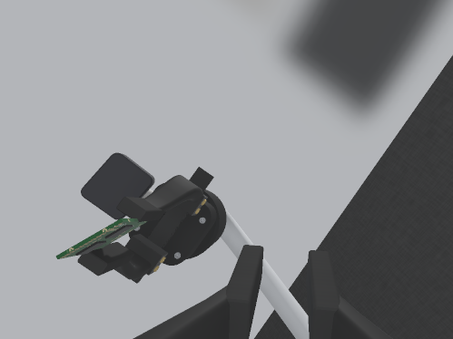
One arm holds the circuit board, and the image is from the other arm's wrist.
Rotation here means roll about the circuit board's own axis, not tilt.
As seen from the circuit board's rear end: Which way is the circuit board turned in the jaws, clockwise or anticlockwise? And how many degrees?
anticlockwise, 24°
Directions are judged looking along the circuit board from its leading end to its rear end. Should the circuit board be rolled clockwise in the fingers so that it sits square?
no
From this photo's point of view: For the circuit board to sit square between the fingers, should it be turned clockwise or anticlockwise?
anticlockwise
